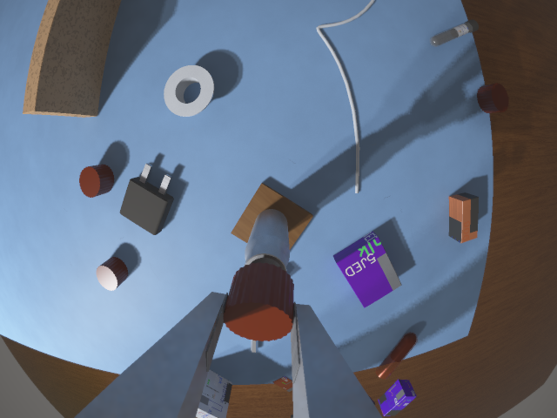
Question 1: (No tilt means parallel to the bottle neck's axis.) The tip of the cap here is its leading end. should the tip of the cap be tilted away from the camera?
yes
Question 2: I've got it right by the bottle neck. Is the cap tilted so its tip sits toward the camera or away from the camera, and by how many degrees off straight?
Tip toward the camera, 16°
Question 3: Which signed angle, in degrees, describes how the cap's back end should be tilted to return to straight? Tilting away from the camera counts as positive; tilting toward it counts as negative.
-16°
